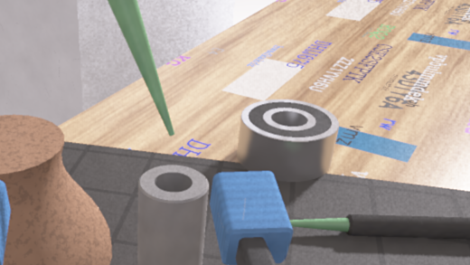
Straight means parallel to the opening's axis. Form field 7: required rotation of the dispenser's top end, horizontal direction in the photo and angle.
Right, 21.1°
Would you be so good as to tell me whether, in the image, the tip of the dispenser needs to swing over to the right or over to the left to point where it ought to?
It needs to swing 21.1° over to the left.
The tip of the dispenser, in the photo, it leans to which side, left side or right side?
right
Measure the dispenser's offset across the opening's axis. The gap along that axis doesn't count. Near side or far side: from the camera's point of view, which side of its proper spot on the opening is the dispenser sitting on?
Near side
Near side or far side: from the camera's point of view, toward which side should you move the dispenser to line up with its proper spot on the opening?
Far side
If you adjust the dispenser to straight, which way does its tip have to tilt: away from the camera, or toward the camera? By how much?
Away from the camera, 6.0 degrees
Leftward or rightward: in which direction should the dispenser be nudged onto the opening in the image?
Rightward
